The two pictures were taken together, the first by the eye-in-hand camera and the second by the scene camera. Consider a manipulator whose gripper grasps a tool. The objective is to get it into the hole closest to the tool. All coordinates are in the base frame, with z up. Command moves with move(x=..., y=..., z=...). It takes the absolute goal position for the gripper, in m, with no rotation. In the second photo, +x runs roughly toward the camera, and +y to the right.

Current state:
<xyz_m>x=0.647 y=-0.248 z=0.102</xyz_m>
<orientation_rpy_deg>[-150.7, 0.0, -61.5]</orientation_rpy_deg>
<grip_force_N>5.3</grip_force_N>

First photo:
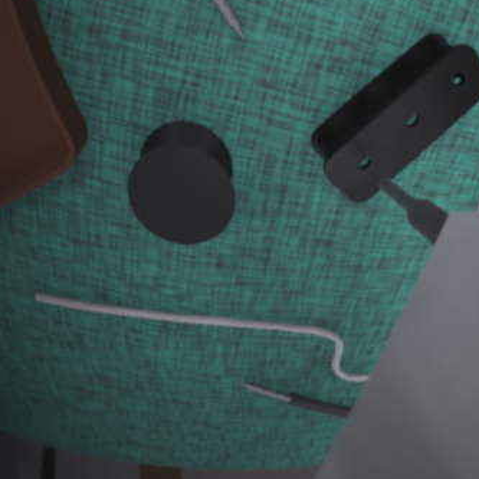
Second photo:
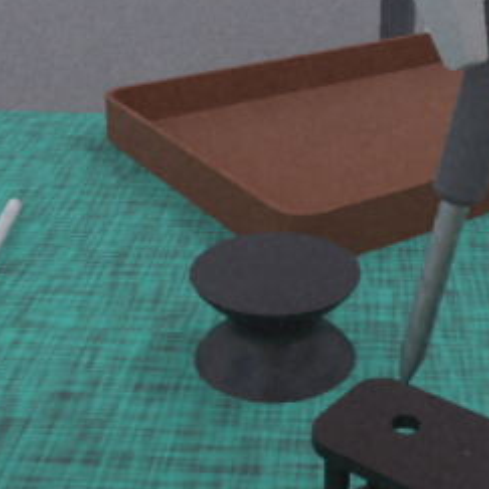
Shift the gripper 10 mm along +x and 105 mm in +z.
move(x=0.657, y=-0.248, z=0.207)
